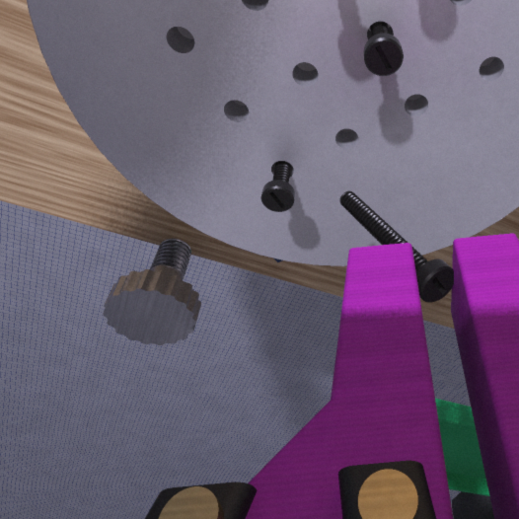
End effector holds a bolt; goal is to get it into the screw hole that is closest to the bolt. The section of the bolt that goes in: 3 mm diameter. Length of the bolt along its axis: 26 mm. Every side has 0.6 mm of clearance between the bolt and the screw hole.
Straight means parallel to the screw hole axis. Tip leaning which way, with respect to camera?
Away from the camera.
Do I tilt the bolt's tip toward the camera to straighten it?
Yes.
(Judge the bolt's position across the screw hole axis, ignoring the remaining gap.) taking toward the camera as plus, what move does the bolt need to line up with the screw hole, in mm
+4 mm
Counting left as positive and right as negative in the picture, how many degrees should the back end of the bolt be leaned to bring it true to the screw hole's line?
27°
